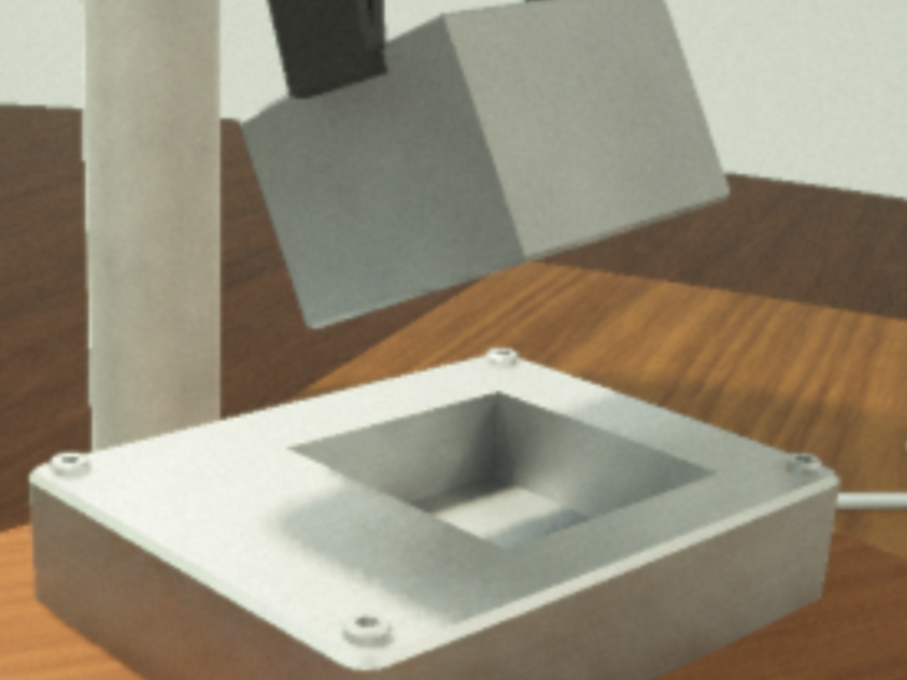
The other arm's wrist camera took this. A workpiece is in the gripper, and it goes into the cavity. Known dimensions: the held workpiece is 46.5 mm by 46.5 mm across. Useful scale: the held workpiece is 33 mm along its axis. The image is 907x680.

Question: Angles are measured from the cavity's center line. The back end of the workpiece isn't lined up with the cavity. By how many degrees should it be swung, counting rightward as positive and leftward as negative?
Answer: +21°
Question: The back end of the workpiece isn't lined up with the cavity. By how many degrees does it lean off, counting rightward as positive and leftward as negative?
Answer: -21°
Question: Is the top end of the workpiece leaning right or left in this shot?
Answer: Left.
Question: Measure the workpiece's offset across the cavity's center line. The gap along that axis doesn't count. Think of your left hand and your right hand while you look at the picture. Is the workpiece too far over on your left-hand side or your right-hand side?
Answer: It's too far over on the right-hand side.
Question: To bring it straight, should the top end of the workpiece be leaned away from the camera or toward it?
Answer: Lean it 13 degrees toward the camera.
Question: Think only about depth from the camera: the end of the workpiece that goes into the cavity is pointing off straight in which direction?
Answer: Toward the camera
